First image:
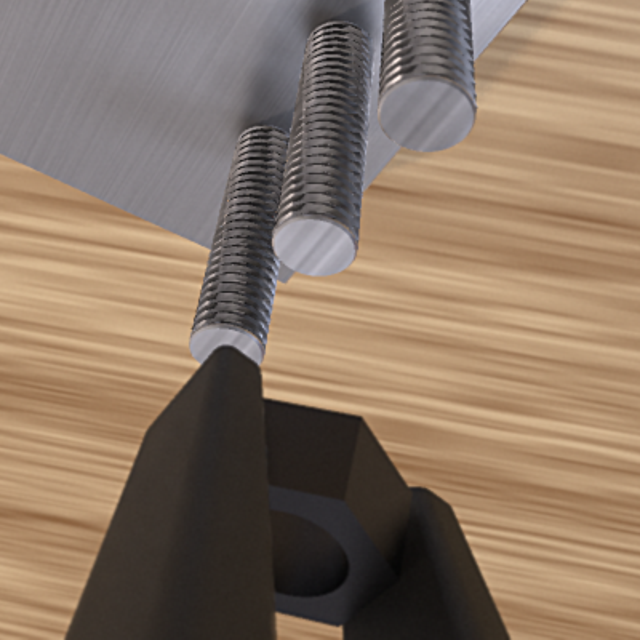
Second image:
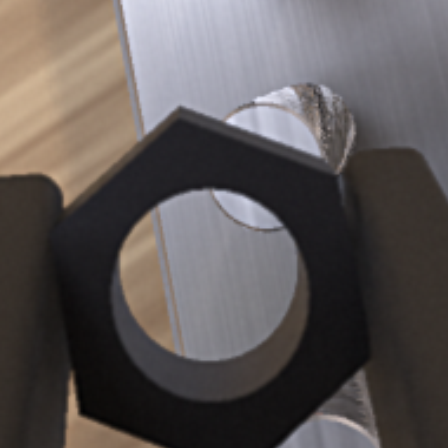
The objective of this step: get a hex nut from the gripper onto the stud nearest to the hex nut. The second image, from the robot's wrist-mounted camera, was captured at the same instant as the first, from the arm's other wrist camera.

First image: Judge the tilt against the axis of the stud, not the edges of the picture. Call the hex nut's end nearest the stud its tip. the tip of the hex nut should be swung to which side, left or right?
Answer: left
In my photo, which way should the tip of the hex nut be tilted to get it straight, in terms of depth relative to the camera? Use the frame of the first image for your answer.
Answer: Toward the camera
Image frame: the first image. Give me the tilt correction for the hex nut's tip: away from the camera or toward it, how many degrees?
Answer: Toward the camera, 7°
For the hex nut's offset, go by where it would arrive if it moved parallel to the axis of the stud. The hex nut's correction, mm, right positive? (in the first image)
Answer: -1.8 mm
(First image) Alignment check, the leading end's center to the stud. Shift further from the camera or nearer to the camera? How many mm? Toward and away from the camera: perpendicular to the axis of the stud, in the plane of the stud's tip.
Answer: 2.4 mm further
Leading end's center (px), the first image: (306, 467)
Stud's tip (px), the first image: (314, 248)
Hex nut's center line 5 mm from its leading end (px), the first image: (294, 516)
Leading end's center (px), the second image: (208, 264)
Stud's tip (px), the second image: (264, 166)
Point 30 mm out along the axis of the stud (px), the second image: (203, 214)
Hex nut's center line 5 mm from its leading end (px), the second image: (209, 281)
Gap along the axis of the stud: 27.8 mm
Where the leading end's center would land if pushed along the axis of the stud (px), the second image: (264, 208)
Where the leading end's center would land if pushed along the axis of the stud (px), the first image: (332, 235)
